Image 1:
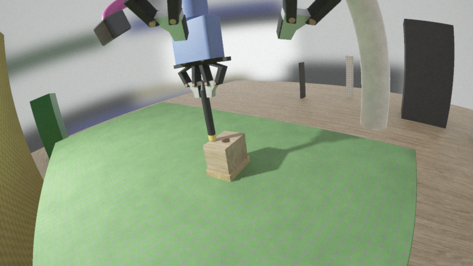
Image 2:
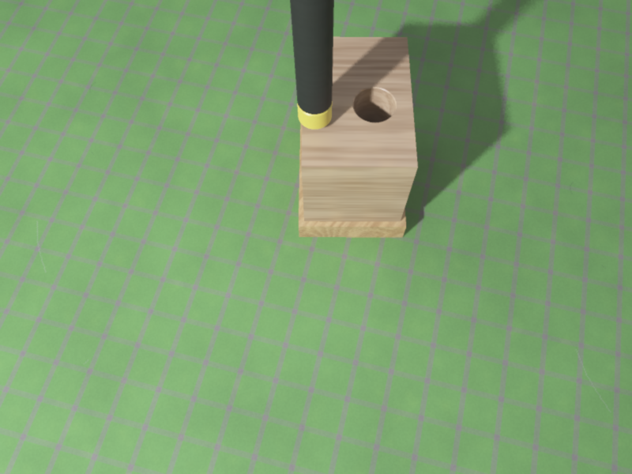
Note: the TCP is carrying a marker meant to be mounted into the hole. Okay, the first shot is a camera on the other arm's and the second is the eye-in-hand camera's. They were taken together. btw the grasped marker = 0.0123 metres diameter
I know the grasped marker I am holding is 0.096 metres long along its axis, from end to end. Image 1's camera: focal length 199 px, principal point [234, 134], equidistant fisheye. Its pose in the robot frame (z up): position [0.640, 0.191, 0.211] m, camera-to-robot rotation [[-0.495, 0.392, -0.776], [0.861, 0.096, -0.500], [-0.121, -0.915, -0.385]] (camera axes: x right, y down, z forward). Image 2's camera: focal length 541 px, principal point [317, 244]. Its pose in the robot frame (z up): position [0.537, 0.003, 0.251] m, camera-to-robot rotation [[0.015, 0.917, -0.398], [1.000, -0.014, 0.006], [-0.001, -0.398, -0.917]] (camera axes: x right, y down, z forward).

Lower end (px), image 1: [212, 139]
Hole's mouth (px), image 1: [226, 140]
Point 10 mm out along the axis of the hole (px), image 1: [226, 134]
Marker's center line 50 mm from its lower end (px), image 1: [207, 109]
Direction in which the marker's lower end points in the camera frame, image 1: [0.13, 0.92, 0.38]
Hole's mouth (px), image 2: [374, 104]
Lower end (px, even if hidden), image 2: [315, 117]
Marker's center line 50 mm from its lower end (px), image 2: [312, 8]
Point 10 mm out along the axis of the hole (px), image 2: [377, 86]
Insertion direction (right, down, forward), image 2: [0.00, 0.40, 0.92]
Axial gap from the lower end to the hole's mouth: 1.5 mm
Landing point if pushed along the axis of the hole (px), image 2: [315, 119]
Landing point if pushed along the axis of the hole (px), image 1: [213, 140]
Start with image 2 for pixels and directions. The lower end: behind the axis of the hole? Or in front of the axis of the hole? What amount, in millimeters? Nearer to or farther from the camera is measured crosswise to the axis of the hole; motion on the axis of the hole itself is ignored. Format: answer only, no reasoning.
In front, 8.6 mm
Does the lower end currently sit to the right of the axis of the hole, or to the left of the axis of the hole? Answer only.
Left
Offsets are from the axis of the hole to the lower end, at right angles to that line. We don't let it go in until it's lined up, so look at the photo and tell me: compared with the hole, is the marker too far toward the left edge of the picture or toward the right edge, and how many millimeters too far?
Toward the left edge, 21.6 mm
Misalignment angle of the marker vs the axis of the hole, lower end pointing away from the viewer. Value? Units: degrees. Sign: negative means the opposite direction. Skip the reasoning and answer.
0
